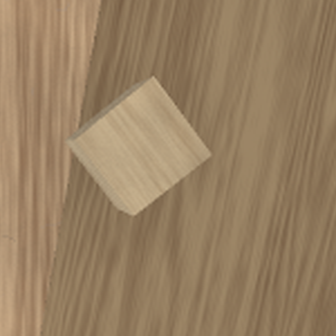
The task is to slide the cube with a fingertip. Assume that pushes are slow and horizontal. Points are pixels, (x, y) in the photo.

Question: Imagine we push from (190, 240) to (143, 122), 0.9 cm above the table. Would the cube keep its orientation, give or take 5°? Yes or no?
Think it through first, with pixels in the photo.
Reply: In the photo, it goes mostly up.
The center of mass is at (133, 147).
The push's line passes right of the center of mass.
Pushing up, right of the center of mass, turns it counterclockwise.
Answer: No
